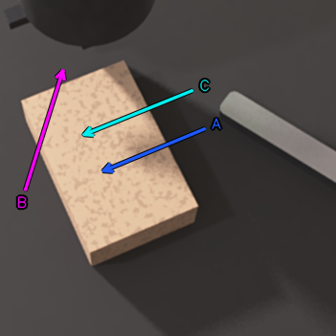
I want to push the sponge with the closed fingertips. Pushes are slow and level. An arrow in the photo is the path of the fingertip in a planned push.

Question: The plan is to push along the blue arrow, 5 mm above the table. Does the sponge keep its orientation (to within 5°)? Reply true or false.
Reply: true

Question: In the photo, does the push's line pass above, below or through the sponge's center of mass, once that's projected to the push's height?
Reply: Through it

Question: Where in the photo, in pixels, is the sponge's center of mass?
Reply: (107, 161)

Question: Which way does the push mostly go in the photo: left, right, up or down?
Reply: left
